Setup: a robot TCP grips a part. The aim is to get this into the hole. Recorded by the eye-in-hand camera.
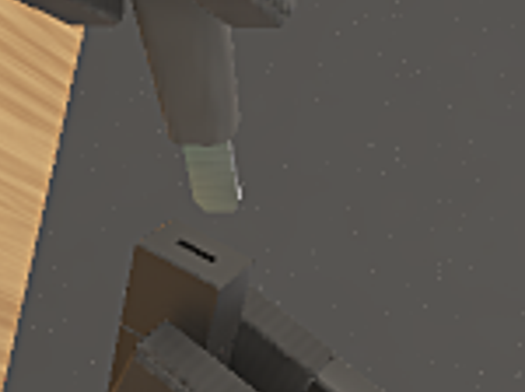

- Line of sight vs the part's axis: 51°

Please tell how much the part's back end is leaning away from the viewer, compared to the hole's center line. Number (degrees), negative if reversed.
-8

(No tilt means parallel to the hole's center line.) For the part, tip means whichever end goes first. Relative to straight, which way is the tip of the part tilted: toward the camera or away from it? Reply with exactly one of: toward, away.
away
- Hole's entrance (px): (196, 250)
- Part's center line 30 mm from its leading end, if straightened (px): (254, 55)
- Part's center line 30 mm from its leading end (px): (192, 62)

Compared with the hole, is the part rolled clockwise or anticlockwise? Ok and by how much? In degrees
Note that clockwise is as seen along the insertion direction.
Hard to tell from this view: somewhere between 18° anticlockwise and 51° anticlockwise. A closer look or another angle would help.
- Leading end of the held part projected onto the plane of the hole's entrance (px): (206, 267)

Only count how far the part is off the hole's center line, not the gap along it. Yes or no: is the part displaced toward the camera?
Yes

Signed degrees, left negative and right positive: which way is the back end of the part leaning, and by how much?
-18°

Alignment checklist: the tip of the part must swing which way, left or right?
left
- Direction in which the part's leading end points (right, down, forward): [0.03, 0.78, 0.63]
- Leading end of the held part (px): (219, 210)
